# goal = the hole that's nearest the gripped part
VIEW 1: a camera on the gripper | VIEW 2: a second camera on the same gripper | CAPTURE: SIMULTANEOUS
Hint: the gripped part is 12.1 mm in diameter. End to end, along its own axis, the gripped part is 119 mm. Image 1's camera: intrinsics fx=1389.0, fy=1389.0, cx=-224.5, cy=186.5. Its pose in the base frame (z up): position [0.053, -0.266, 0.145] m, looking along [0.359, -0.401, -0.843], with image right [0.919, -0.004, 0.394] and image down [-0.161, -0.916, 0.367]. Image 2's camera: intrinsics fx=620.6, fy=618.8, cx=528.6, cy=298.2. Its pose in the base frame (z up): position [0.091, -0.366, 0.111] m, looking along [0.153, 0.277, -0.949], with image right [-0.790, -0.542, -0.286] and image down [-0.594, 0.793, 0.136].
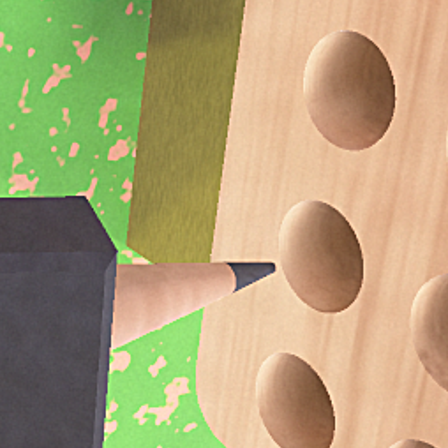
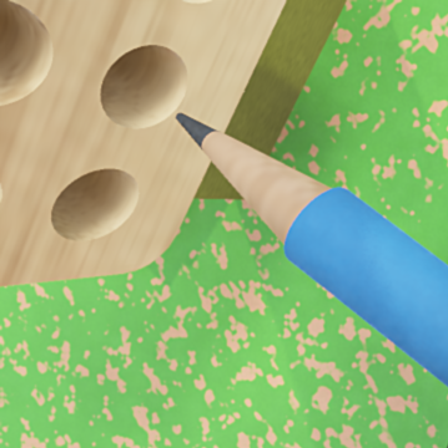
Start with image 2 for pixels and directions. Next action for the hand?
It's lined up and straight, so guide it straight in.
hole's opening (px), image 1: [319, 256]
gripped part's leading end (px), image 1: [272, 267]
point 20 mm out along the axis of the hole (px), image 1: [175, 289]
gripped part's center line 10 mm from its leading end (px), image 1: [199, 284]
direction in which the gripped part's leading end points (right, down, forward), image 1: [0.92, -0.16, 0.36]
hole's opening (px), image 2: [146, 88]
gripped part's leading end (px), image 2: [179, 116]
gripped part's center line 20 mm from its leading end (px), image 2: [284, 197]
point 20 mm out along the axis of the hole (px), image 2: [248, 167]
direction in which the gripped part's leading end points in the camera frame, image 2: [-0.79, -0.59, 0.15]
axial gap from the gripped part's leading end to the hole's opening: 7.0 mm
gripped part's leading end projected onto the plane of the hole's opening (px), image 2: [144, 89]
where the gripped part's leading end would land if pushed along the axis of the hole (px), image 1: [321, 256]
